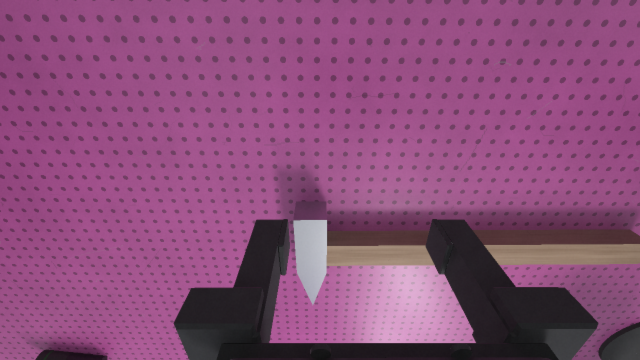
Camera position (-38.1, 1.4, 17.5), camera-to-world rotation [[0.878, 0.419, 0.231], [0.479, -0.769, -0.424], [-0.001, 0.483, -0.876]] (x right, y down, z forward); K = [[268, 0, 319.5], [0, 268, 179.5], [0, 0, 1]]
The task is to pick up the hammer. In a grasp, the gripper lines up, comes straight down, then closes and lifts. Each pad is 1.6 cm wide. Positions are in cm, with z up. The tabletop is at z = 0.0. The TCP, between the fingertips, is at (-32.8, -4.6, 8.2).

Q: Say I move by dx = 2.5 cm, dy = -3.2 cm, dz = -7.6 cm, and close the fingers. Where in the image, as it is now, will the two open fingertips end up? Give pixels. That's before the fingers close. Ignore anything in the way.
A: (310, 209) and (392, 208)

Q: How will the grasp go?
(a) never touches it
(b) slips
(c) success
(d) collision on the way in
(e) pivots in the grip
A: d

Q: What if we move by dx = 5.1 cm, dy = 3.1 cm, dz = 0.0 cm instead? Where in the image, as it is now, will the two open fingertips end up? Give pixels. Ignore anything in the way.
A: (425, 228) and (565, 228)

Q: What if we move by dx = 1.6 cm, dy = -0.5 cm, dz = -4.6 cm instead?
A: (317, 198) and (417, 198)

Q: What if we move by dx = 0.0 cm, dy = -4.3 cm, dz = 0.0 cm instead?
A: (253, 289) and (374, 289)

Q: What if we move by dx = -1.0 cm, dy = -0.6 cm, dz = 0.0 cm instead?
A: (262, 233) and (401, 233)
